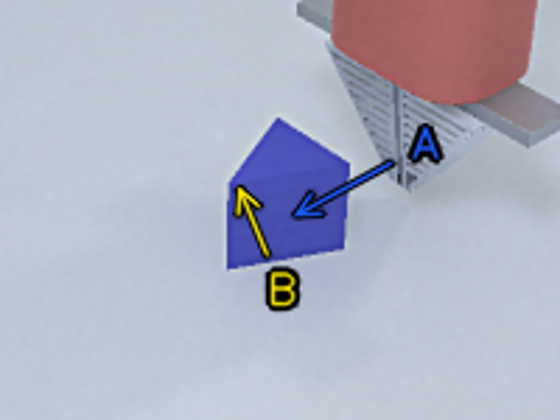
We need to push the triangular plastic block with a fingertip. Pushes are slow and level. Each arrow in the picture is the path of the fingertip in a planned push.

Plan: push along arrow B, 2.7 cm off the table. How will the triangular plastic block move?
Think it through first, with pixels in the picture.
The push goes from [267, 254] to [240, 189].
In the picture, it goes mostly up.
The center of mass is at [283, 197]. Projected to the push's height, it's at [284, 174].
The push's line passes left of the center of mass.
Pushing up, left of the center of mass, turns it clockwise.
Answer: It slides, and turns clockwise by about 45° (seen from above).
